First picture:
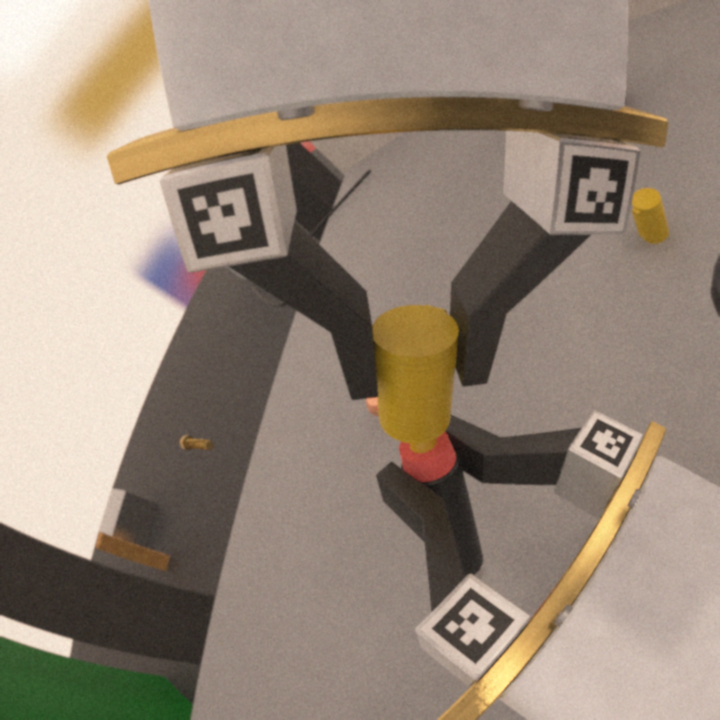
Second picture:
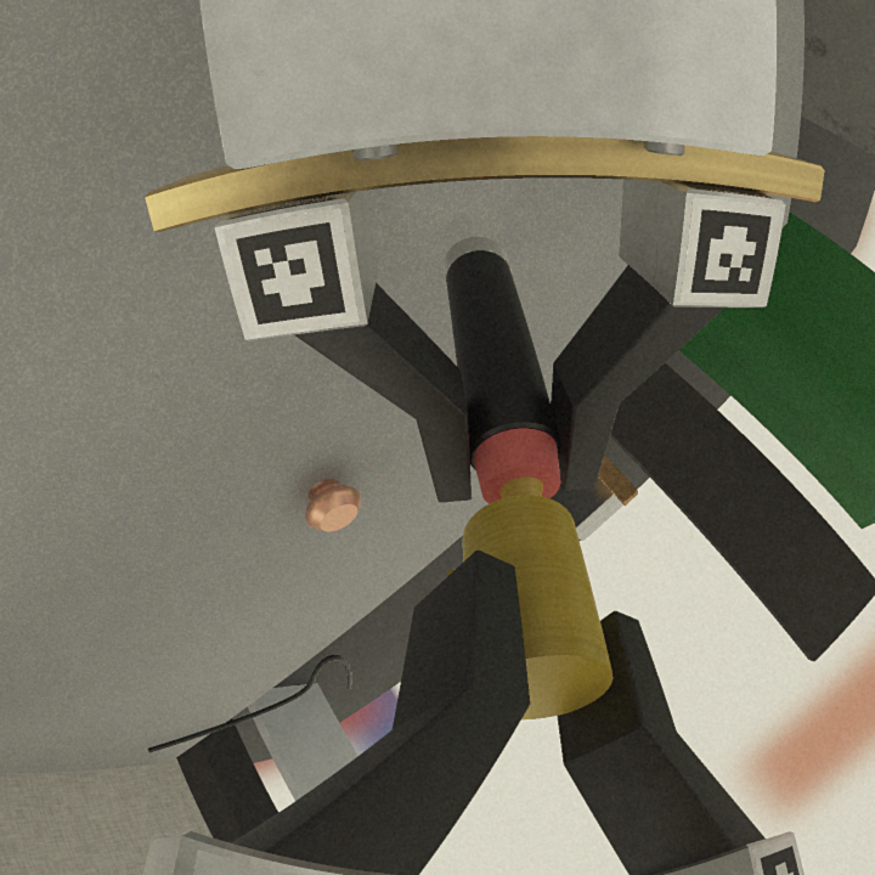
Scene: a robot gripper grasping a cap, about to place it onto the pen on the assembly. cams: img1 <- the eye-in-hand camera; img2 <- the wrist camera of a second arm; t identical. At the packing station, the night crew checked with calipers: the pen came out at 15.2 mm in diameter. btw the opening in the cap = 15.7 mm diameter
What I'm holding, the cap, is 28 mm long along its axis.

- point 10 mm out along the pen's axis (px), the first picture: (409, 400)
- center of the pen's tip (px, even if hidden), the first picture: (419, 430)
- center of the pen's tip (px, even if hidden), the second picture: (526, 513)
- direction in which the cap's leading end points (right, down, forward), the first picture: [0.09, 0.75, 0.65]
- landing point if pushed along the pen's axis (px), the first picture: (417, 424)
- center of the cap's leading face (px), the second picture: (519, 536)
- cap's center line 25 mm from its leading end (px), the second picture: (537, 669)
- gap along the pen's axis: 3 mm
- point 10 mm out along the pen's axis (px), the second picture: (535, 568)
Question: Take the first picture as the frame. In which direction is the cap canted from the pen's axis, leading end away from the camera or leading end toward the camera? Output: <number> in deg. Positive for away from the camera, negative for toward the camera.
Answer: 13
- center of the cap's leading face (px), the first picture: (414, 415)
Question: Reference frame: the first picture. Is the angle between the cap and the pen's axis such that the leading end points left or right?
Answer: left
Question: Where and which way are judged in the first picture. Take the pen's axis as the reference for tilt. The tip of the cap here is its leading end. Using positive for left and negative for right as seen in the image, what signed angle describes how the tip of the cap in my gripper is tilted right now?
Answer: 12°
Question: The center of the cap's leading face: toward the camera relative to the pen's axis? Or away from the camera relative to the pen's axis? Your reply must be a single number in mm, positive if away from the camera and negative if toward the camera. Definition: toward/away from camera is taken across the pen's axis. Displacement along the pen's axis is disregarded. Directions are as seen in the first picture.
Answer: 2
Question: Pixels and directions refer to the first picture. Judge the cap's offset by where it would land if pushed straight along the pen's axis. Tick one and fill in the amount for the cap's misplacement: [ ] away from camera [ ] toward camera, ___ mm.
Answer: Away from camera, 2 mm
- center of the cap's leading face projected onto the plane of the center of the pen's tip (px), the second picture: (516, 520)
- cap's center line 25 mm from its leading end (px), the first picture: (414, 341)
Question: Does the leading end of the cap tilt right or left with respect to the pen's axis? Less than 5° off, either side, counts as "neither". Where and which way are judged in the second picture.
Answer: neither
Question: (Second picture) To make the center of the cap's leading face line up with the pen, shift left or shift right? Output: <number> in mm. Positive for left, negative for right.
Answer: -2
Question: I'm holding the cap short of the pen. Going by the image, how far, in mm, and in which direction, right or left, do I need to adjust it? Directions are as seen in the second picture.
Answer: 2 mm, right
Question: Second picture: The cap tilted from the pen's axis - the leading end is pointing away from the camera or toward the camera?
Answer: away
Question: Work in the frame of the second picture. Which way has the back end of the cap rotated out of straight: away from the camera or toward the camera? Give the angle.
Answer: Toward the camera, 18°
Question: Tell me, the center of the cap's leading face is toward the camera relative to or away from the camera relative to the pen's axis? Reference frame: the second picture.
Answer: away
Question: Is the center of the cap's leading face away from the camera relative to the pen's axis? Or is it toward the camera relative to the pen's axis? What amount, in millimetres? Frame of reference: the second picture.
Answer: away, 2 mm
